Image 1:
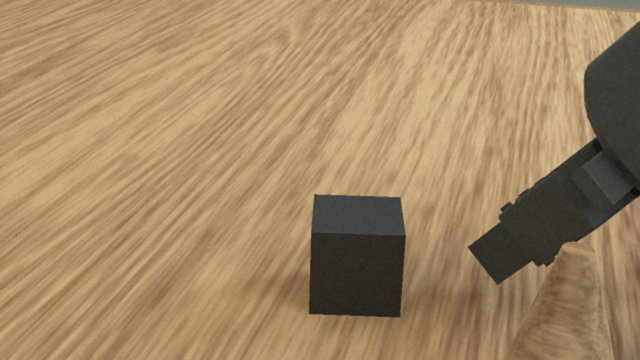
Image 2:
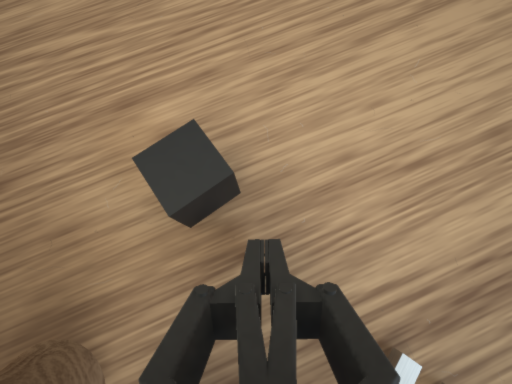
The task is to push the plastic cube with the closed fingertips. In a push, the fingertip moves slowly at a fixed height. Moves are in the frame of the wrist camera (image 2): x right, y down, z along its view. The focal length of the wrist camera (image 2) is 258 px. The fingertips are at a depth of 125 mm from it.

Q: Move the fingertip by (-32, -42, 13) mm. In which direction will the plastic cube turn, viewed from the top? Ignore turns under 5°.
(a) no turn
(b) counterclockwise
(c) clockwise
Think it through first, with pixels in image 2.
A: The push goes from (264, 255) to (203, 170).
In image 2, it goes mostly up.
The center of mass is at (192, 177).
The push's line passes right of the center of mass.
Pushing up, right of the center of mass, turns it counterclockwise.
Answer: b

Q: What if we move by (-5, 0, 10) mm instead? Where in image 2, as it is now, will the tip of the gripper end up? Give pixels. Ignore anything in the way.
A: (254, 249)

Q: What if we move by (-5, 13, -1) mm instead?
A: (255, 282)

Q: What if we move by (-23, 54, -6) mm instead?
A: (214, 376)

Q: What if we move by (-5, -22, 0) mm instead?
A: (253, 208)
